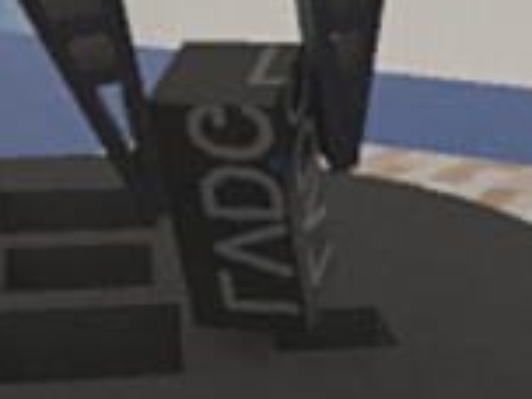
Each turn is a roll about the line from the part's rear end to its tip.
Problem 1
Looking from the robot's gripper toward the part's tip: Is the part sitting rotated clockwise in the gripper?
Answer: Yes
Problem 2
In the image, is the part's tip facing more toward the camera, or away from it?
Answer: Away
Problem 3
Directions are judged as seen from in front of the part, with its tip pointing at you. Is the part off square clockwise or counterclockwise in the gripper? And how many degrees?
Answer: 29° counterclockwise
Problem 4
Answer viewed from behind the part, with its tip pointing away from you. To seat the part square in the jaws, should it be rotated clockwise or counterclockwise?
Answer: Counterclockwise
